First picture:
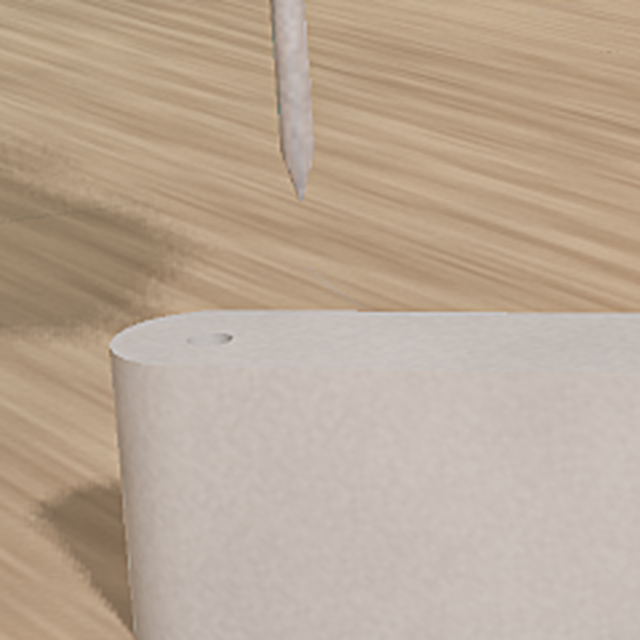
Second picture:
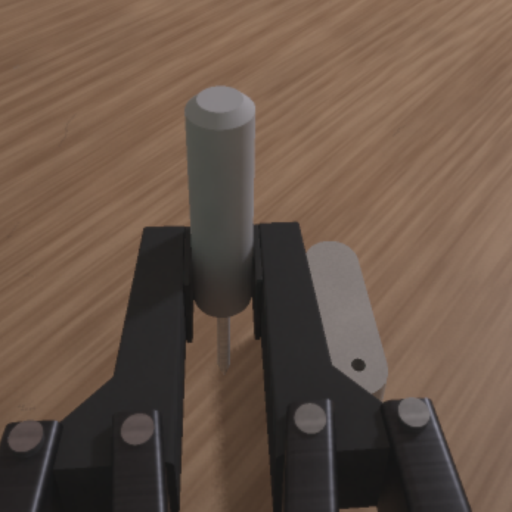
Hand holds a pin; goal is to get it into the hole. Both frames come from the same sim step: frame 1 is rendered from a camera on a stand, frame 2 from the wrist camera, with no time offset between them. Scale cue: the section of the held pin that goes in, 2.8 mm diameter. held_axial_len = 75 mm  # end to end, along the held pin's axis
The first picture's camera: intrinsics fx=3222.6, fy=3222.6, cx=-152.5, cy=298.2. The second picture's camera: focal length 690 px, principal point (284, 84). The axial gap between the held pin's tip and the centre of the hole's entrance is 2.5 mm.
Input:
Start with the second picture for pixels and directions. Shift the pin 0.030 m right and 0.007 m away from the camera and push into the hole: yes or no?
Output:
Yes. It's already straight, so go ahead.
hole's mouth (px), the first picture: (210, 339)
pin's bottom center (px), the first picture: (301, 200)
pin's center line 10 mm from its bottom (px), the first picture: (292, 82)
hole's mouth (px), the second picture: (358, 364)
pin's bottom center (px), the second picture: (224, 374)
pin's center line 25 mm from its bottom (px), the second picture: (223, 300)
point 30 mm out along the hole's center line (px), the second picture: (372, 276)
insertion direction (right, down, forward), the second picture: [-0.04, 0.84, 0.54]
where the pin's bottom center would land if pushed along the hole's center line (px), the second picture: (224, 381)
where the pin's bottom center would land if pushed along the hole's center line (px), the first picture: (303, 229)
